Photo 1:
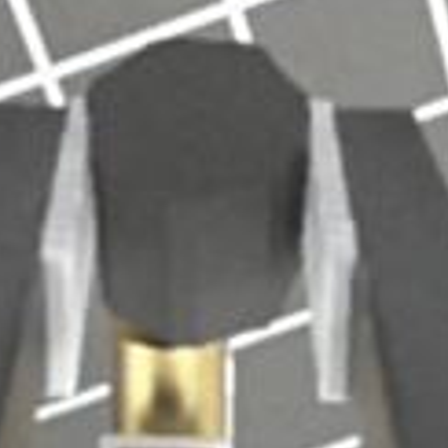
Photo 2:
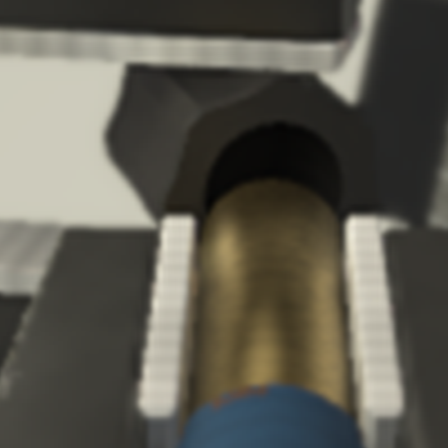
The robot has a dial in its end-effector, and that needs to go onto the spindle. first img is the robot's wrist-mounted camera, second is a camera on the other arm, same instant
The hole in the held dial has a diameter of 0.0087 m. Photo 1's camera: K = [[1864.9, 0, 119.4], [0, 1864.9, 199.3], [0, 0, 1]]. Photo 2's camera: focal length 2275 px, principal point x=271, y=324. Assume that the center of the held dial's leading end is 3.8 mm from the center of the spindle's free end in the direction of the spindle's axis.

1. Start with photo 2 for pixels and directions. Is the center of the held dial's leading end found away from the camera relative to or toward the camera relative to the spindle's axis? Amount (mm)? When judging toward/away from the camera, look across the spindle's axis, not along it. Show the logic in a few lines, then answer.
Photo 2: leading end at x=274, y=191, spindle at x=271, y=247
Photo 1: leading end at x=198, y=266, spindle at x=166, y=313
Let g be the gap along the axis, d the offset away from photo 2's camera, and s the offset to the right in photo 2
s ≈ 0.1 mm
In photo 2 it looks 3.4 mm out along the axis: 0.34 g - 0.94 d = 3.4
In photo 1 it looks 3.1 mm out along the axis: 0.8 g + 0.02 d + 0.59 s = 3.1
Solving: g = 3.9 mm, d = -2.2 mm
So: Toward, 2.2 mm

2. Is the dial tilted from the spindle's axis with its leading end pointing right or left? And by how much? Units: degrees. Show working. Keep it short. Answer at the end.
Leading end at x=274, y=191
10 mm back along its center line: x=229, y=145
If it were straight, that would be at x=273, y=142
The difference has a component of 44.7 px left
At about 15.61 px/mm, that's 44.7 / 15.61 = 2.9 mm
Its back end leans asin(2.9 / 10) = 17° that way, so its leading end points right
So: Right, 17 degrees
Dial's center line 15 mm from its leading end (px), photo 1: x=195, y=115
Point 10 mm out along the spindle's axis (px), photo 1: x=164, y=190
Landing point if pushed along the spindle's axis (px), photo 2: x=274, y=212
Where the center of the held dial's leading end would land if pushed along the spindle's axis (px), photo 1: x=198, y=312

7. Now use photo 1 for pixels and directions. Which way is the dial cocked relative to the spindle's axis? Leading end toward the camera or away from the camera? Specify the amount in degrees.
Away, 17 degrees

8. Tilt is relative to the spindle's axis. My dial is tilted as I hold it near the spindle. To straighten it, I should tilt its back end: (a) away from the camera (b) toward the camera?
a

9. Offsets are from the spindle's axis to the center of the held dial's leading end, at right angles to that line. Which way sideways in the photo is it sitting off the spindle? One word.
right

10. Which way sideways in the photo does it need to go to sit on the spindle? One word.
left
